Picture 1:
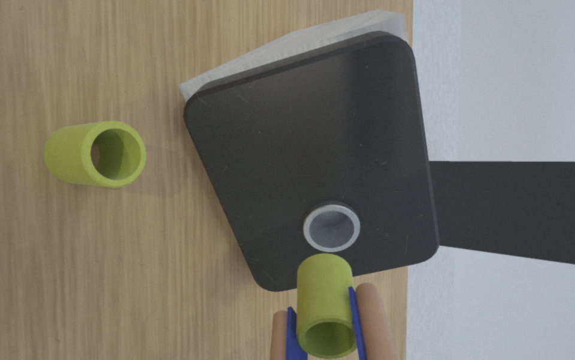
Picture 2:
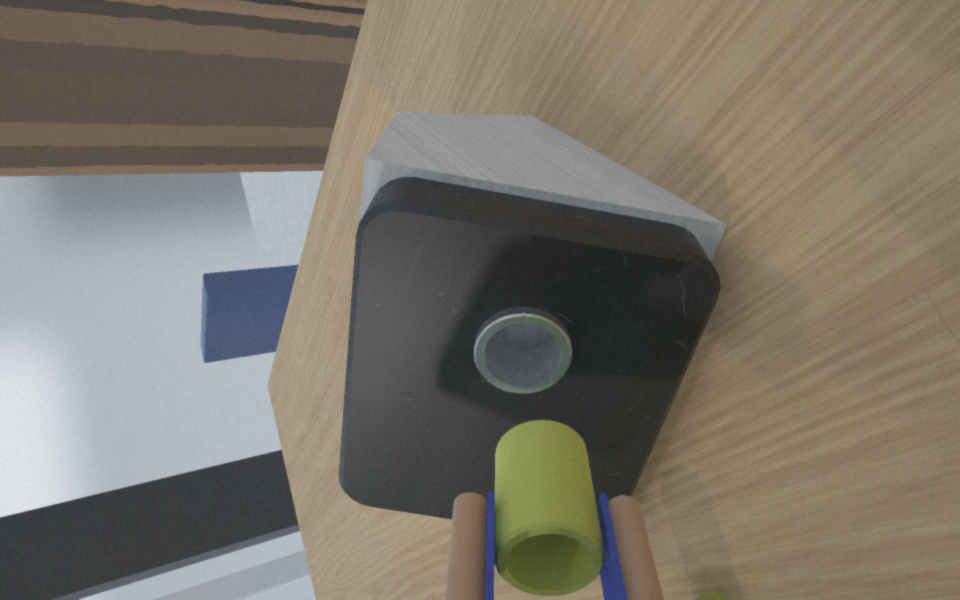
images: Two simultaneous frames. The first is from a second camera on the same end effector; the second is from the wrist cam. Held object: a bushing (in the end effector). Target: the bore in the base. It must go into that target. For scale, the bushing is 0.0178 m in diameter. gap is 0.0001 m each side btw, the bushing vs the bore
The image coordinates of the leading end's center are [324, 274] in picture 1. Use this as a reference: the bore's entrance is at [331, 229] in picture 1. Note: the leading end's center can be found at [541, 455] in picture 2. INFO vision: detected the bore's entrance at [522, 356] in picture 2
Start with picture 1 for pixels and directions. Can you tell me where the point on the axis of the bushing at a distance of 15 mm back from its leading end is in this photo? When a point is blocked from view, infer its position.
[327, 311]

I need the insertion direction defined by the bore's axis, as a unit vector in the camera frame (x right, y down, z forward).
[0.03, -0.46, 0.89]

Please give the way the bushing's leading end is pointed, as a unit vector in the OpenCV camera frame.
[0.03, -0.48, 0.87]

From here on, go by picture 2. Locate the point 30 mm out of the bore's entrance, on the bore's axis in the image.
[524, 448]

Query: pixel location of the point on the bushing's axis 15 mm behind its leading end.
[545, 516]

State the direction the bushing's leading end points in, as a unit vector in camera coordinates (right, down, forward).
[0.03, -0.48, 0.87]

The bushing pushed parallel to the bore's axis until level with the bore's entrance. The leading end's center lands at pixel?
[536, 369]

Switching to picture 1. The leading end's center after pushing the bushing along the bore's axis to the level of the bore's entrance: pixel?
[320, 225]

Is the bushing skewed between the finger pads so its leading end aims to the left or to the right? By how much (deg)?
0°

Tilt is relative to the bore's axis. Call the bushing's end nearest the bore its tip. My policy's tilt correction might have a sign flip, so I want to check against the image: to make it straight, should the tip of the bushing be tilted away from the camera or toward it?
The tip should be tilted away from the camera.

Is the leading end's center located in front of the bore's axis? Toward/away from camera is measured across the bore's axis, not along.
Yes

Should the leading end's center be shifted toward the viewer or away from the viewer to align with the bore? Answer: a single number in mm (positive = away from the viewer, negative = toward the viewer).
+2.5

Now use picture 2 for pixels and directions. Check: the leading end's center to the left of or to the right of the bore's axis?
Right

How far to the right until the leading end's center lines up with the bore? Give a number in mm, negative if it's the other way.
-3.1

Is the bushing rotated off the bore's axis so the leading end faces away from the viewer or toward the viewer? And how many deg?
1° away

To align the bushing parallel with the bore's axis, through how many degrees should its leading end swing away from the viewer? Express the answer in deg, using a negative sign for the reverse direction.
-1

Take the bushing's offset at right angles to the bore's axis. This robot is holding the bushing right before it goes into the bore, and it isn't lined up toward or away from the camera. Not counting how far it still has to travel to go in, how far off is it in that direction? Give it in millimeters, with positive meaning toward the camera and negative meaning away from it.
-4.0 mm
